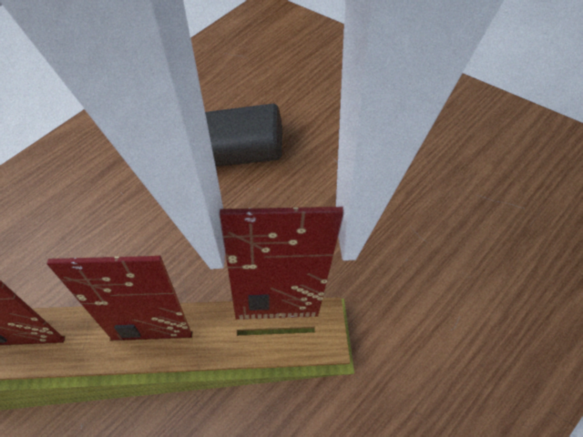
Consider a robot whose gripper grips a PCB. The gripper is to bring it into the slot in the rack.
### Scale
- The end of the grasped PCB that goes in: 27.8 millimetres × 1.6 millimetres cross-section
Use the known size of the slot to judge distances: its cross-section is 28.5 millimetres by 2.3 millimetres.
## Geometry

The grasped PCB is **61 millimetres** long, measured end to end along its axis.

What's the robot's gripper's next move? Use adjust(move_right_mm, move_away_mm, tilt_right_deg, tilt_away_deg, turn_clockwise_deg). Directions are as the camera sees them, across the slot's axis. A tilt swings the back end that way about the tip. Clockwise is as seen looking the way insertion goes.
adjust(0.0, 0.0, 0, 0, 0)
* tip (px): x=276, y=316
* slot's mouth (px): x=276, y=330
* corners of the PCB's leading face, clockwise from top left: x=235, y=315, x=317, y=312, x=318, y=316, x=235, y=320
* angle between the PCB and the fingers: 10°
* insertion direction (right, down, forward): [-0.05, 0.57, 0.82]
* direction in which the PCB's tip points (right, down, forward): [-0.05, 0.57, 0.82]
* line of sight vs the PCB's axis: 22°
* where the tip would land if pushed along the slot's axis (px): x=276, y=330
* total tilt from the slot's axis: 0°
